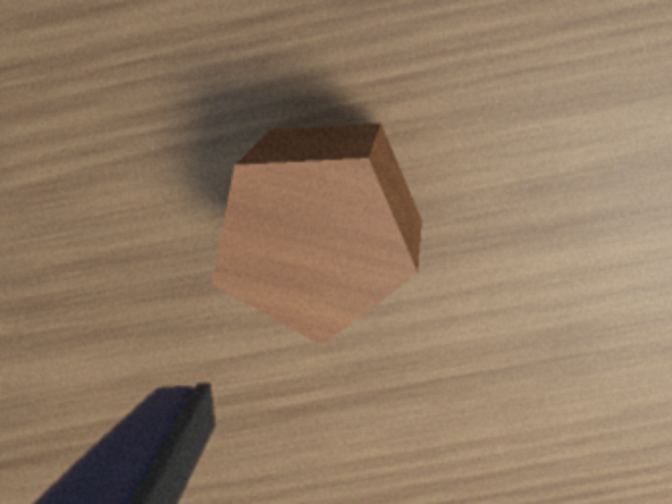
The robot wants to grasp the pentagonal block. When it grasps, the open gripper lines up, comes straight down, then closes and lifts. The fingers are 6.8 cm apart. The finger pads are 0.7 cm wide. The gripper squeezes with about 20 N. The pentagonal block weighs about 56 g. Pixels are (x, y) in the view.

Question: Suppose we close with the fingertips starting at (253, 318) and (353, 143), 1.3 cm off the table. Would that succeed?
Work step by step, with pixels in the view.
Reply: Way in: a finger hits the pentagonal block at (333, 159).
Answer: No.
